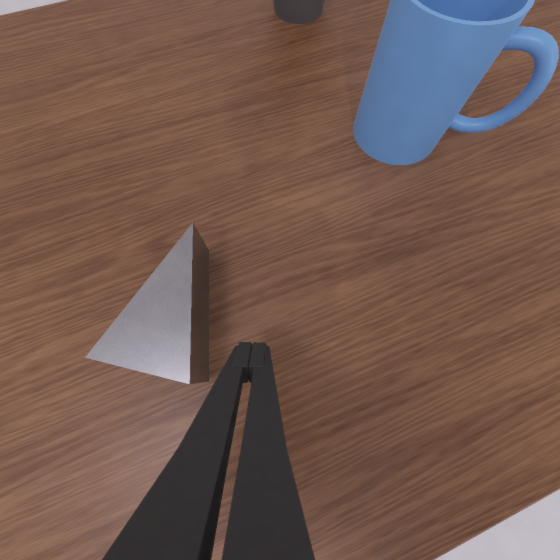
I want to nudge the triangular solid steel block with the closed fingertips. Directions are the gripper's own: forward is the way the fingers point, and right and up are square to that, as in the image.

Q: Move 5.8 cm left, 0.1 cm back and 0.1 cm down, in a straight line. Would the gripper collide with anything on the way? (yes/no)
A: yes

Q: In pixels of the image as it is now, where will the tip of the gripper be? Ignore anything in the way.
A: [142, 351]

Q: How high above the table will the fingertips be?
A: 3.0 cm

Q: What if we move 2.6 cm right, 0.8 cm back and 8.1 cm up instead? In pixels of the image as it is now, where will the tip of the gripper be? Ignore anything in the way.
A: [312, 187]

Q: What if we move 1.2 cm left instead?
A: [230, 349]
